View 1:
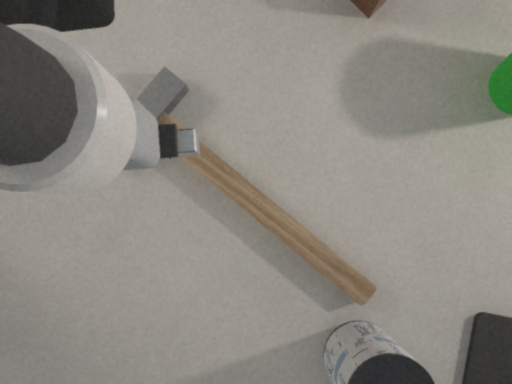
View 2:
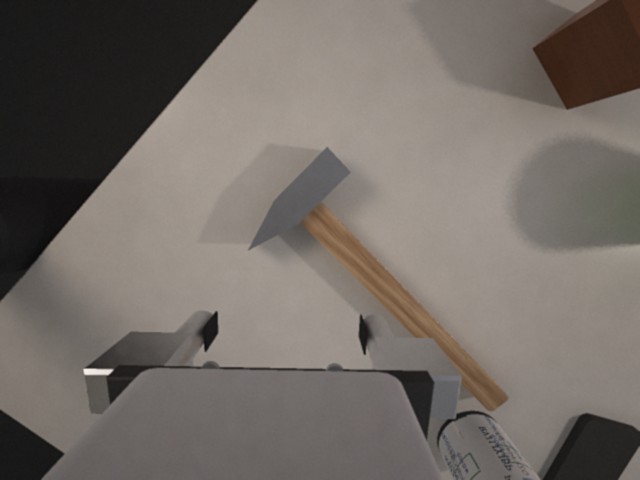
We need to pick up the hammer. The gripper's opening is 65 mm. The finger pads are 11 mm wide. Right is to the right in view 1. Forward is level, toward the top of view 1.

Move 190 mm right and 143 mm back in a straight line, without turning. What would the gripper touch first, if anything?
Nothing
